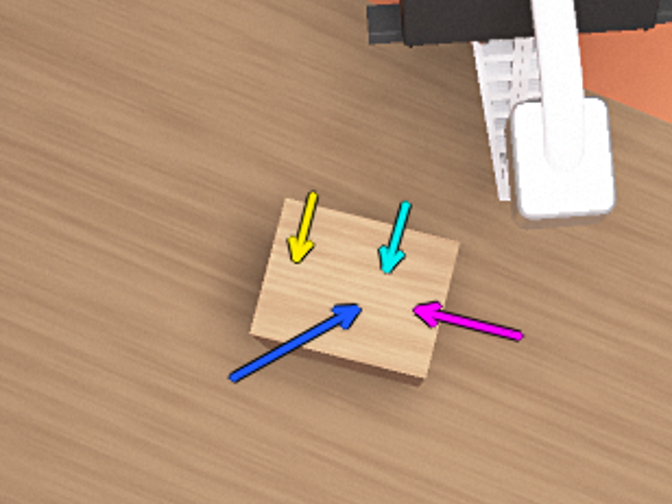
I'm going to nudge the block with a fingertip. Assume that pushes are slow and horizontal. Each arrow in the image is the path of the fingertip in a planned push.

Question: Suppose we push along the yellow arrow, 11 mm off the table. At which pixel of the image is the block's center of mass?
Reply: (356, 299)

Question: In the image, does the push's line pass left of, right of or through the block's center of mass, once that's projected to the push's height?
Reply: Left of it

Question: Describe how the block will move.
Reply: It slides, and turns counterclockwise by about 15° (seen from above).
